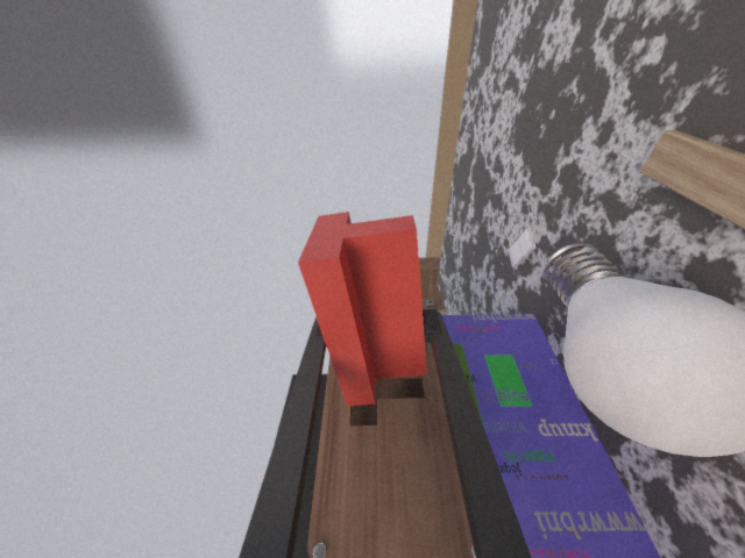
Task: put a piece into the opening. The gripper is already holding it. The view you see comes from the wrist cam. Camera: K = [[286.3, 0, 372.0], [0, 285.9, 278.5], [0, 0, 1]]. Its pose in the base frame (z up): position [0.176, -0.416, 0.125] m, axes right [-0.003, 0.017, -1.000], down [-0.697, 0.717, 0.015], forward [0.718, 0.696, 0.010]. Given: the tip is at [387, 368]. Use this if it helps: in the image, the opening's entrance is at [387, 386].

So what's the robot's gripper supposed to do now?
Swing the piece's tail end 8 deg to the right and 10 deg nearer to the camera, pivoting on its tip. Shift the piece 0.1 cm to the right and 0.4 cm nearer to the camera. Then slide it straight in.
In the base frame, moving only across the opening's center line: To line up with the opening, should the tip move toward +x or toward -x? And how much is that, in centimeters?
-x, 0.4 cm
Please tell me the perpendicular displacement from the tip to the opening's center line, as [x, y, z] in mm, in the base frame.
[-3.7, 0.0, -0.5]
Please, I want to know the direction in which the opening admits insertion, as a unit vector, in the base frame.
[0.00, 1.00, 0.00]
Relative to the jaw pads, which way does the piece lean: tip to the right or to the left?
Right
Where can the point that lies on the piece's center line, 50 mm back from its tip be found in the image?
[373, 296]
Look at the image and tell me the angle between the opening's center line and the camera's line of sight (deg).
25 deg
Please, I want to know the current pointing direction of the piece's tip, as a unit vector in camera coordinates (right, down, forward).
[0.15, 0.82, 0.55]
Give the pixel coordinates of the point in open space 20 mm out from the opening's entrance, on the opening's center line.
[388, 369]
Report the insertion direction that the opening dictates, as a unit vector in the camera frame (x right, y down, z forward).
[0.02, 0.72, 0.70]
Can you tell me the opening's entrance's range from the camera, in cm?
17.6 cm
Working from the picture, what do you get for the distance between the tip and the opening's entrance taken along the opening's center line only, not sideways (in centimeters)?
1.5 cm
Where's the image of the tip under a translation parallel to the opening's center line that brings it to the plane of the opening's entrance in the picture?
[386, 380]
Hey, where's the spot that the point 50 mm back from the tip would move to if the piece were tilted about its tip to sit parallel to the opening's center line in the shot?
[389, 309]
